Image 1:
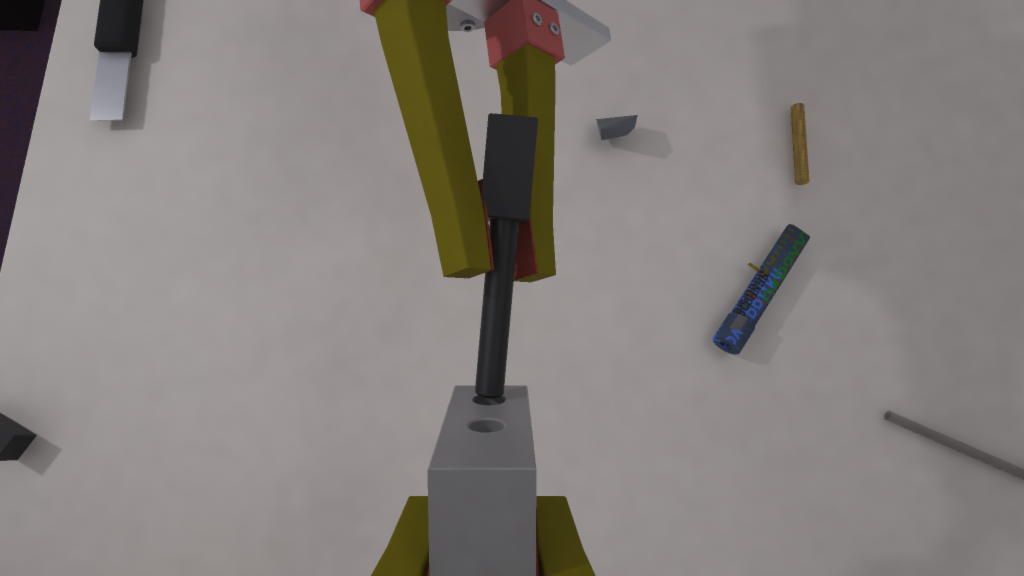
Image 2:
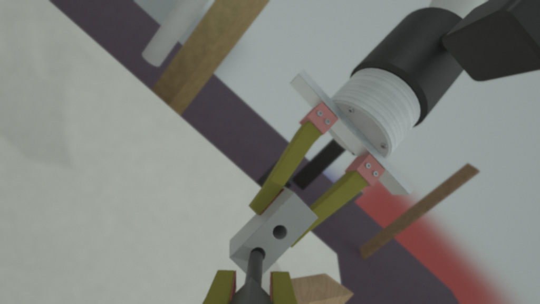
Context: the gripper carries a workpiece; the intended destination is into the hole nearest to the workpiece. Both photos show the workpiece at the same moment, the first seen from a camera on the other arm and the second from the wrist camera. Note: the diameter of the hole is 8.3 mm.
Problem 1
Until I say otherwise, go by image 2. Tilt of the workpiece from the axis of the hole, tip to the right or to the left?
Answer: Right
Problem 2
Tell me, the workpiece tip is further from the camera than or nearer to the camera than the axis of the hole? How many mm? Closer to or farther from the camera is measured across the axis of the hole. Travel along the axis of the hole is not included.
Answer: 1 mm further
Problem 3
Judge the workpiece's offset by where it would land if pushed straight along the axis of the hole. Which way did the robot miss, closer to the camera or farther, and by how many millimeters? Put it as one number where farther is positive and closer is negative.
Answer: +1 mm
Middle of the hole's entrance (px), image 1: (489, 399)
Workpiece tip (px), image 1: (489, 395)
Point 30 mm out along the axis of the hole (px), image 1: (488, 287)
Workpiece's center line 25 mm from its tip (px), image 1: (497, 303)
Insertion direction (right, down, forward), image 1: [0.00, 0.99, 0.13]
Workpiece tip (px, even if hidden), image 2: (256, 257)
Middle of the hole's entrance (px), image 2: (257, 254)
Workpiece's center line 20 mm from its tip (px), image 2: (254, 271)
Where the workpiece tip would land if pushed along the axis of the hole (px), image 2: (256, 256)
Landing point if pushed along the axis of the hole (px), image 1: (489, 397)
